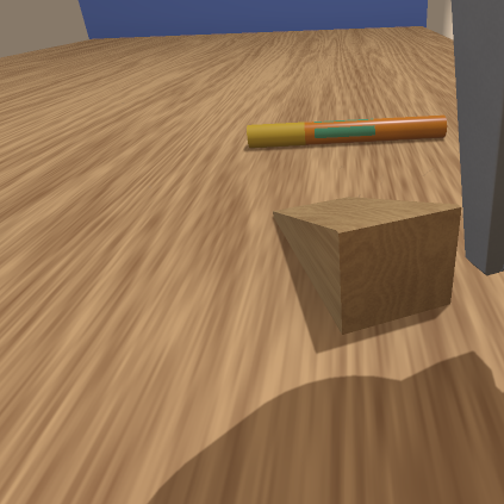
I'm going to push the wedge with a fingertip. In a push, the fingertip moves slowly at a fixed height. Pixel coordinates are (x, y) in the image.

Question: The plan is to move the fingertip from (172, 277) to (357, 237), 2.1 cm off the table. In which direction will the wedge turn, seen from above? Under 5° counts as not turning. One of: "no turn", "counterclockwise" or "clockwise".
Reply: counterclockwise

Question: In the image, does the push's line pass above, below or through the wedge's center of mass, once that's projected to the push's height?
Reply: Below it

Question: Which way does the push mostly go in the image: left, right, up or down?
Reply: right
